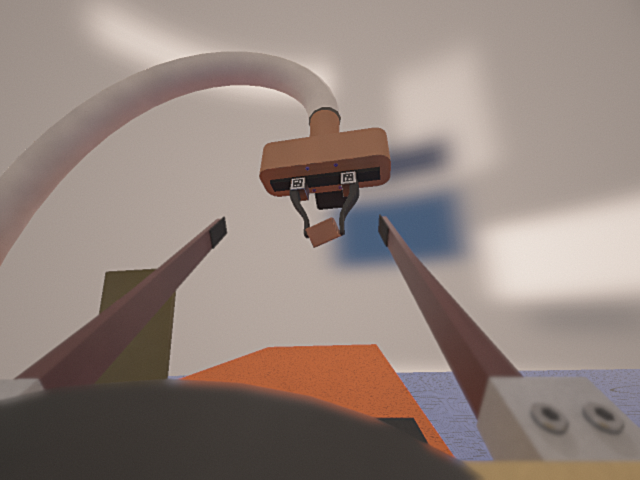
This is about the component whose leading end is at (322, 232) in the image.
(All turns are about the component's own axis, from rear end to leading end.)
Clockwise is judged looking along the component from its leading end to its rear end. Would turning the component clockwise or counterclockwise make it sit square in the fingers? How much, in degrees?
Clockwise, 19°
